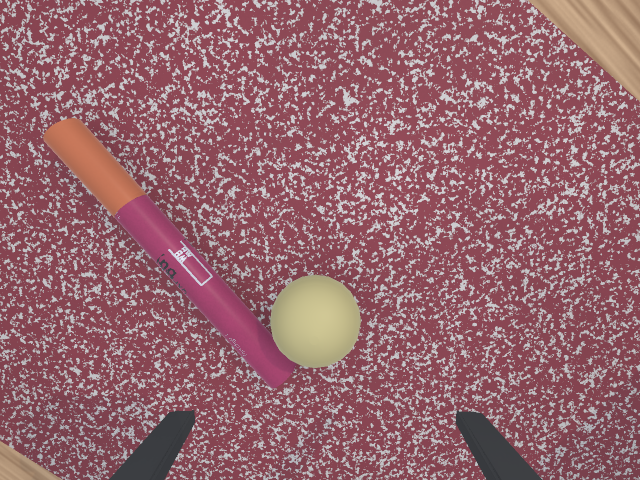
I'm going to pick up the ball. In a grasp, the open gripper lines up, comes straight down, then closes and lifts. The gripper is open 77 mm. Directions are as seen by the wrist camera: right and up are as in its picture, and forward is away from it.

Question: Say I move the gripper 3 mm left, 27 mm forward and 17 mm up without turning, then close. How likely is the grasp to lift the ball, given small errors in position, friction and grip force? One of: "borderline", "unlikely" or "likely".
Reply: unlikely

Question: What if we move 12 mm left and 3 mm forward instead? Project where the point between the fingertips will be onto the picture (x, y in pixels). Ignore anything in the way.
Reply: (283, 411)

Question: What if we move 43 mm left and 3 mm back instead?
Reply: (175, 421)

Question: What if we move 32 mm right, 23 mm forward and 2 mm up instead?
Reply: (411, 379)

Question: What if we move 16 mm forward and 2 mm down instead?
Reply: (324, 397)

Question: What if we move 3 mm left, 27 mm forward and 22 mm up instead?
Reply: (316, 321)

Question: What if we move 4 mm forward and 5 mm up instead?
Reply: (324, 394)
